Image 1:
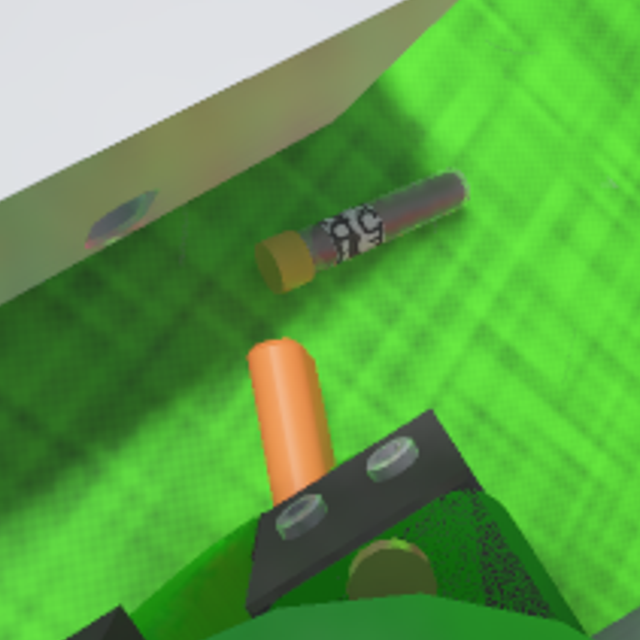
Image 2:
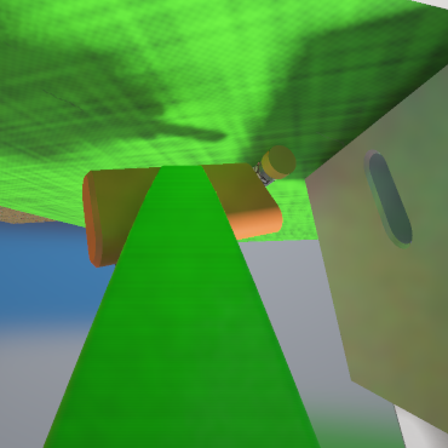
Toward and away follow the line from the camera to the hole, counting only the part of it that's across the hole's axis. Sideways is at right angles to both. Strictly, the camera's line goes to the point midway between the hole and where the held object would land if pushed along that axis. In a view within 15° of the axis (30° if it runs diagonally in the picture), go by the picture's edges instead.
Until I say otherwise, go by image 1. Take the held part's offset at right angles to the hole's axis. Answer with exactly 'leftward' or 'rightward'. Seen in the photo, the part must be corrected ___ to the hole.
leftward

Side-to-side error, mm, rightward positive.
10.0 mm

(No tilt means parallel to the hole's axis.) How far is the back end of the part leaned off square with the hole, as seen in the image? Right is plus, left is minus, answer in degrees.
-22°

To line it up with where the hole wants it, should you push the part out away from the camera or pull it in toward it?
Pull in

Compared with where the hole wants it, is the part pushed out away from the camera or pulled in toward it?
Pushed out

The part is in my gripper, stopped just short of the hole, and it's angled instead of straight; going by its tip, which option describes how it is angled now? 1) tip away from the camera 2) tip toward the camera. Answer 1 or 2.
1

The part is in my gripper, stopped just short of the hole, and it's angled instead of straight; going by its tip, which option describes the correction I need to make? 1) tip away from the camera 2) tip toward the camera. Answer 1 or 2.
2

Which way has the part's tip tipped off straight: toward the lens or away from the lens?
Away from the lens, by 18°.
